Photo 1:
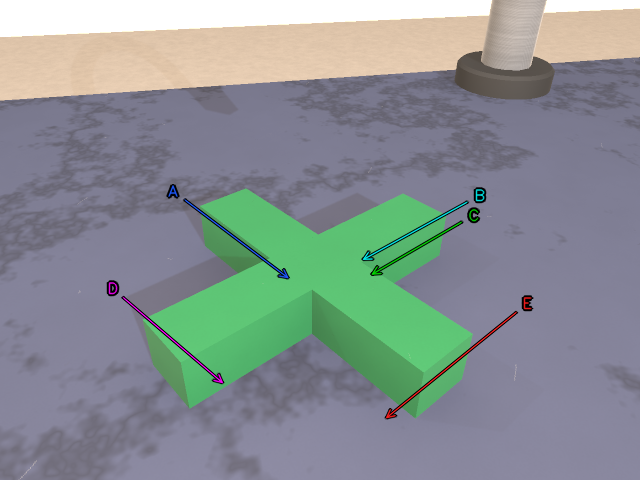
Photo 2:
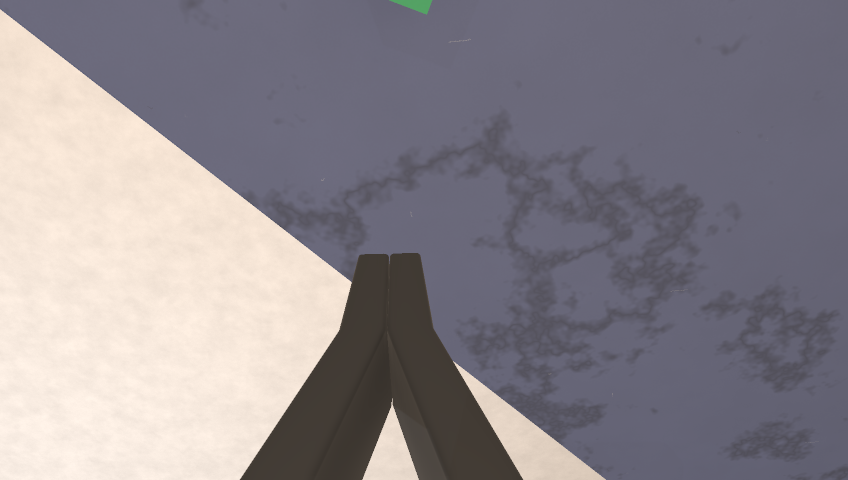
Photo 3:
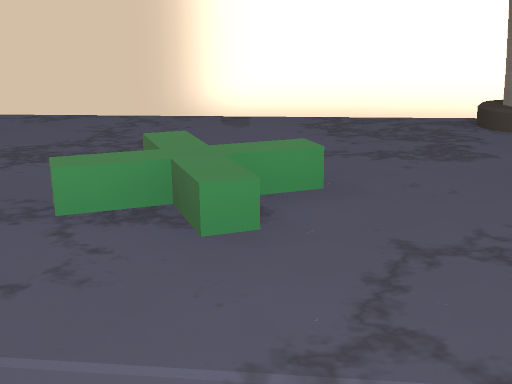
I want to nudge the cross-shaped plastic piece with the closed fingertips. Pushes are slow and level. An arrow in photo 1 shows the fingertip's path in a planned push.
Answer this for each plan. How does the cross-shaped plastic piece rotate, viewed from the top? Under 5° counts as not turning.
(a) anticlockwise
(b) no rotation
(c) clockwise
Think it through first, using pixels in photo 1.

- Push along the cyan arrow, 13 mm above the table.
Center of mass: (315, 282)
Path: (467, 202) to (363, 259)
Looking along the push, its line passes 2 mm left of the center of mass.
That leaves almost no lever to turn it.
Answer: b
